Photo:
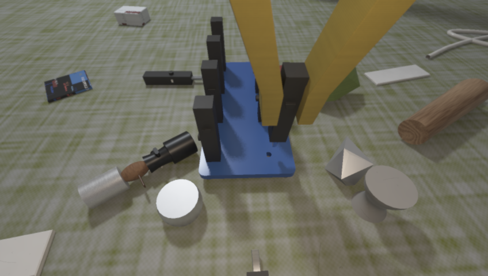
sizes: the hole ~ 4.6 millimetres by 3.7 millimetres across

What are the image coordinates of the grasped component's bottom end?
(273, 144)

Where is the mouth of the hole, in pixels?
(268, 154)

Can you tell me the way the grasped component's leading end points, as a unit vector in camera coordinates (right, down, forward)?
[-0.05, 0.59, 0.81]

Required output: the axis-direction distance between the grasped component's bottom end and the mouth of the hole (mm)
11 mm

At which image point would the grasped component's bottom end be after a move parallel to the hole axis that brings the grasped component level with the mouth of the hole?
(272, 154)

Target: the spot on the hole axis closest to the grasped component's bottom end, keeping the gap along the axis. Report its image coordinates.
(269, 144)

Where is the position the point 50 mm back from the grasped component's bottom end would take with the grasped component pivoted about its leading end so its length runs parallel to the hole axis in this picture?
(283, 84)

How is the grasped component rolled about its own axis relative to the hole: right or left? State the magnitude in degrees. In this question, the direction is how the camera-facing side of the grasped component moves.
Hard to tell from this view: somewhere between 7° left and 43° right. A closer look or another angle would help.

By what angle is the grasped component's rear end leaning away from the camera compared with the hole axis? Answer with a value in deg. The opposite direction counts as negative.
-4

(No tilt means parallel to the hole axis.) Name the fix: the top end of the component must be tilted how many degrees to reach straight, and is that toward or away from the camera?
4 degrees away from the camera

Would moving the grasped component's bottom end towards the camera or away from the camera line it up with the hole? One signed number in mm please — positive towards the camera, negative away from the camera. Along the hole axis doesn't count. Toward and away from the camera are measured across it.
1

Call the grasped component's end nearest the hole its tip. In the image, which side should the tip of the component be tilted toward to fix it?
Right

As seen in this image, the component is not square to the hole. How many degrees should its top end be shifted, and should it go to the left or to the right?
4 degrees, to the left
